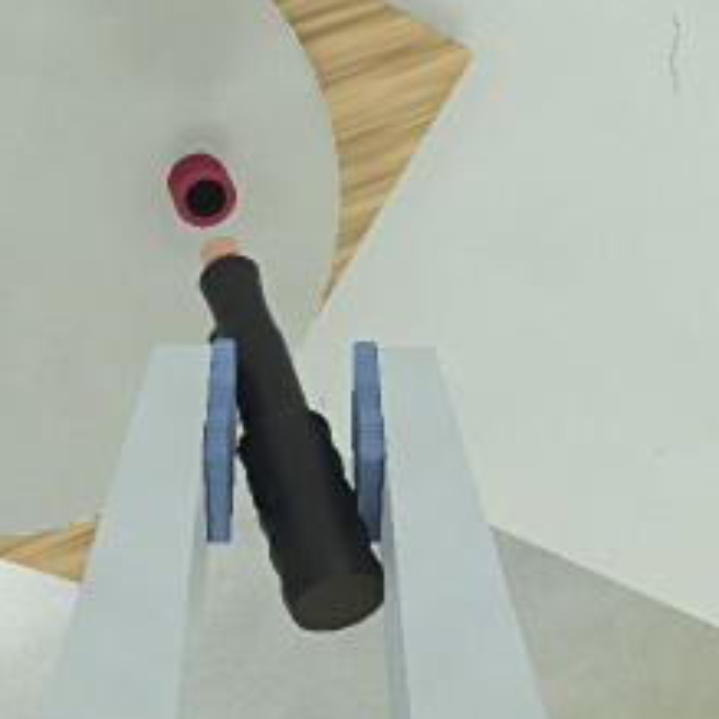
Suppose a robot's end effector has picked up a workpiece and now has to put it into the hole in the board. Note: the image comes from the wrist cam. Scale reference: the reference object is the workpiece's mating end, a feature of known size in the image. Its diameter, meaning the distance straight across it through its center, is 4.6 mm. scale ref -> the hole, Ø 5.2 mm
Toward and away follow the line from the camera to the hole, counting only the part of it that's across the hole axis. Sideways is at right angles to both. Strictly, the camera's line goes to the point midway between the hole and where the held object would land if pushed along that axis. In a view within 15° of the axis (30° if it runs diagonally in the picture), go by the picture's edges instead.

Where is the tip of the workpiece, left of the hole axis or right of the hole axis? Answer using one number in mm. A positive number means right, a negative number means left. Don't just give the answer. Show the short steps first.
Tip at [219, 250], hole at [205, 198]
Gap along the axis ≈ 15.4 mm
Pushed straight in, it lands at [196, 200]
Its miss has a component of 8.9 px left
Scale that way ≈ 8.23 px/mm
Offset = 8.9 / 8.23 = 1.1 mm
=> -1.1
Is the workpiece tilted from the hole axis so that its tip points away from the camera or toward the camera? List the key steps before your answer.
If it were straight, the workpiece would be seen about 26° from end-on
It's seen about 42° from end-on
Its back end leans 42 - 26 = 16° away from the camera, so its tip points toward the camera
=> Toward
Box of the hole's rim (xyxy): [184, 178, 226, 218]
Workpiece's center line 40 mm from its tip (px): [313, 529]
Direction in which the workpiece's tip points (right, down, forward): [-0.27, -0.72, 0.64]
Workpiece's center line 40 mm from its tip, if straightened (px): [305, 437]
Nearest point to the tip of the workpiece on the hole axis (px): [229, 249]
